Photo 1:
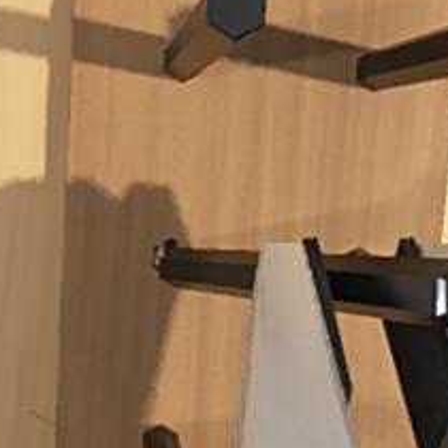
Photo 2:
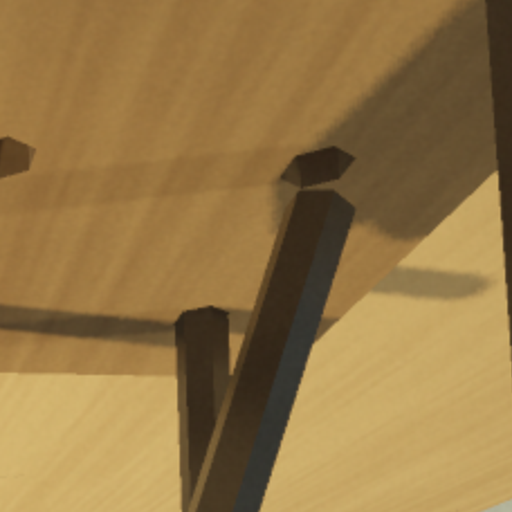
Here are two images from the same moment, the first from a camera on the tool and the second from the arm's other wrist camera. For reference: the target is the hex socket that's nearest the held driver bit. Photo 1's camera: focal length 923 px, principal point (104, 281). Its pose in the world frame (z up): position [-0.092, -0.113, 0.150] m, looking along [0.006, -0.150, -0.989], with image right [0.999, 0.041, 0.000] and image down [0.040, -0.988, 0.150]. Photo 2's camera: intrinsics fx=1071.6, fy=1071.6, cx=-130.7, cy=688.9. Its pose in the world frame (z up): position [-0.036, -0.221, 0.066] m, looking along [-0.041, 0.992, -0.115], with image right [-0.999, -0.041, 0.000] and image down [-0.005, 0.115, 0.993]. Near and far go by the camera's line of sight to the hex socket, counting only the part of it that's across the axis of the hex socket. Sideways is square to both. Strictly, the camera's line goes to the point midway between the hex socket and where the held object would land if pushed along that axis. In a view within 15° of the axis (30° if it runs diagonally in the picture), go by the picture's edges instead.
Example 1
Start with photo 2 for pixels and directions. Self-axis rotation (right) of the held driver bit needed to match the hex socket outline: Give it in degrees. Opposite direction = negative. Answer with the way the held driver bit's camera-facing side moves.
3
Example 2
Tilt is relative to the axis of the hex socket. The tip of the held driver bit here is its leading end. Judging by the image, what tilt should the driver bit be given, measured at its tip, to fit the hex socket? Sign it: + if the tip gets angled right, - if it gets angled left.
-19°
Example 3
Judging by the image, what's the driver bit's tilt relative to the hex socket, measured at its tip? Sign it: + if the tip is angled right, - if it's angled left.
19°
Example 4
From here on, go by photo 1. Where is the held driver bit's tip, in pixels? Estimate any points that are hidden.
(174, 267)
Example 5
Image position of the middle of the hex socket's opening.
(171, 258)
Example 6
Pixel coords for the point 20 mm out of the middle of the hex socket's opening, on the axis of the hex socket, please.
(181, 277)
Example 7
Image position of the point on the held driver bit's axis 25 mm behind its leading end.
(249, 274)
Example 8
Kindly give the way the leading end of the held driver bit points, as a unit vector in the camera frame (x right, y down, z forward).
[-0.31, -0.05, 0.95]
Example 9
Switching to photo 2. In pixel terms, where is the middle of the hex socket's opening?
(317, 167)
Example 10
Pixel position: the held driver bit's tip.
(321, 204)
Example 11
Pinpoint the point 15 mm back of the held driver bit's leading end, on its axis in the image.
(271, 361)
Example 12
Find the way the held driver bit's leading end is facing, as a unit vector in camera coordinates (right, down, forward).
[0.31, -0.95, 0.02]
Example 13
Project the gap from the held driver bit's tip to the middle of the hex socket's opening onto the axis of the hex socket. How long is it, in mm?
4.1 mm
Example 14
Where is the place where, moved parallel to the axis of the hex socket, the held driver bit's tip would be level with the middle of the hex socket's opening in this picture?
(319, 162)
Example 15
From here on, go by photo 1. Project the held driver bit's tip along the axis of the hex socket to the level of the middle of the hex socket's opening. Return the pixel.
(172, 264)
